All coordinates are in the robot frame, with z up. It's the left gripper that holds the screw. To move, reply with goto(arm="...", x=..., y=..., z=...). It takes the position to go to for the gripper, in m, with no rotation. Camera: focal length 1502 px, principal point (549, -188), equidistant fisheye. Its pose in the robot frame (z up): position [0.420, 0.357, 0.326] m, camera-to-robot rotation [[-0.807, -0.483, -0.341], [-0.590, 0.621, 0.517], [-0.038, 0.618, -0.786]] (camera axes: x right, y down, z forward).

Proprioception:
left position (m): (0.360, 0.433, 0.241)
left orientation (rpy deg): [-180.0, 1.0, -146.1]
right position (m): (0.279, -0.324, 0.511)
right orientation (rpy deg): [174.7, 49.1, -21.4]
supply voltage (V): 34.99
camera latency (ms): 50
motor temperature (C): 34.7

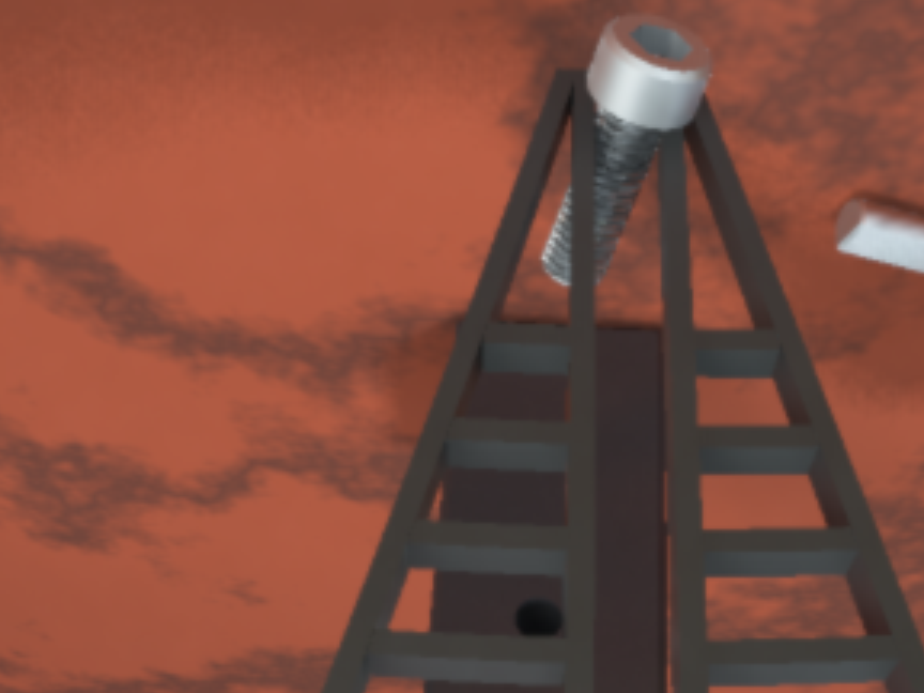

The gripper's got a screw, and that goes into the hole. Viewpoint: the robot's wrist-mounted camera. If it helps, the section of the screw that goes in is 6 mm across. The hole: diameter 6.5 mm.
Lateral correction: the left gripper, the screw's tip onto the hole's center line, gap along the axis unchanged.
goto(arm="left", x=0.360, y=0.433, z=0.240)
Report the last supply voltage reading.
34.99 V
